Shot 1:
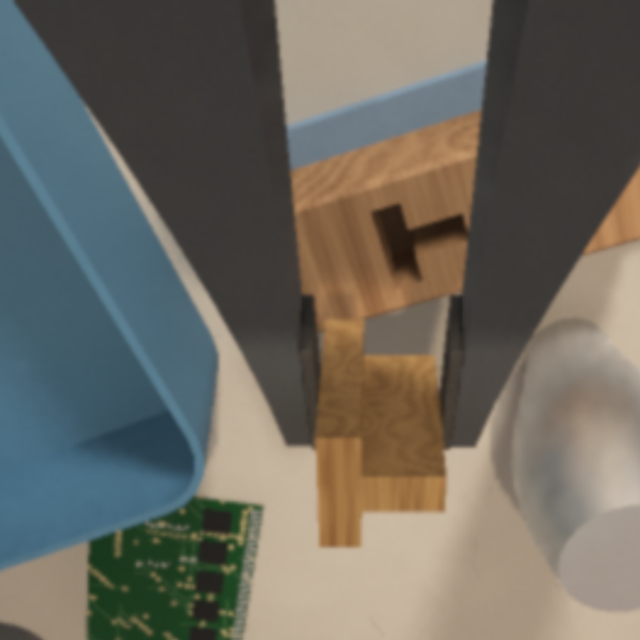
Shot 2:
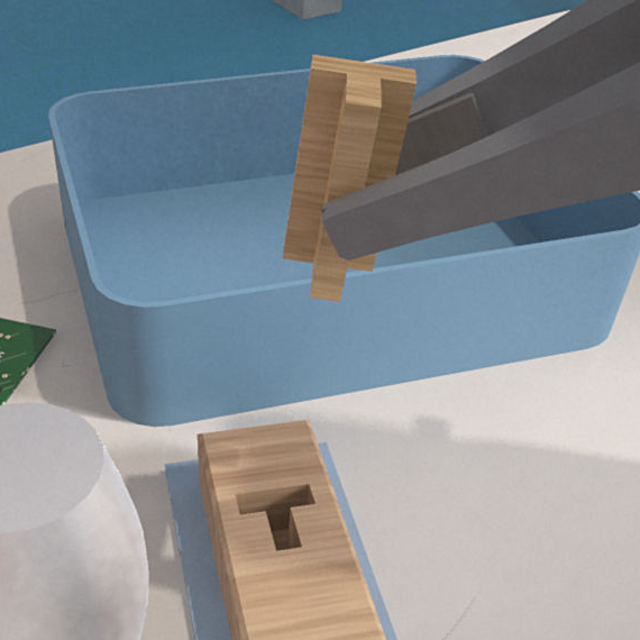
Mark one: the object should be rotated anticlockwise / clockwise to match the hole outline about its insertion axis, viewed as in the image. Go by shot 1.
anticlockwise
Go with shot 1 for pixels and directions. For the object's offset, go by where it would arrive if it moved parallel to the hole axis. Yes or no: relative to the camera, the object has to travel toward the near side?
No
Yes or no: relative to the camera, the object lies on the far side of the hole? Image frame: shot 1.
No
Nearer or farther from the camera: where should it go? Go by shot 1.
farther
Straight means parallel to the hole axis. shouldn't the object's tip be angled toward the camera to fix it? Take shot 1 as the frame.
yes
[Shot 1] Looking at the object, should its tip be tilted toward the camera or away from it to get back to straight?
toward
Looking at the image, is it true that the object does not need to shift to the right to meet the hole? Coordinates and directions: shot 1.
No
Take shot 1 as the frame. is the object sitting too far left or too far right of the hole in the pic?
too far left
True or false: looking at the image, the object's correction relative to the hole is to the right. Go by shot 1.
True
